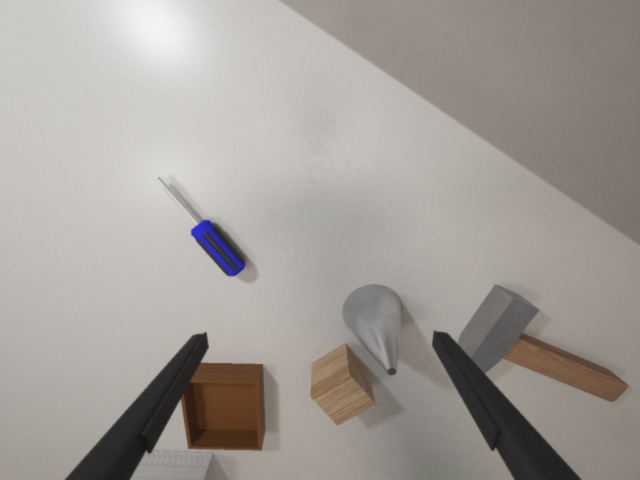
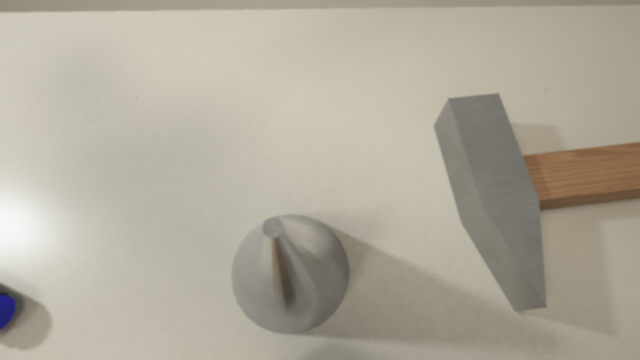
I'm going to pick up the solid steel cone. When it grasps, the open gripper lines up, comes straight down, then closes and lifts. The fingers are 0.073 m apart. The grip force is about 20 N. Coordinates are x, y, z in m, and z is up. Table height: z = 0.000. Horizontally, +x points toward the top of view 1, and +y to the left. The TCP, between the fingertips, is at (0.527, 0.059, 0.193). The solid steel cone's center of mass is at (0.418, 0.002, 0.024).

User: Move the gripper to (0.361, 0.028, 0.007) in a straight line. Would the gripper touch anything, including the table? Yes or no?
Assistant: Yes
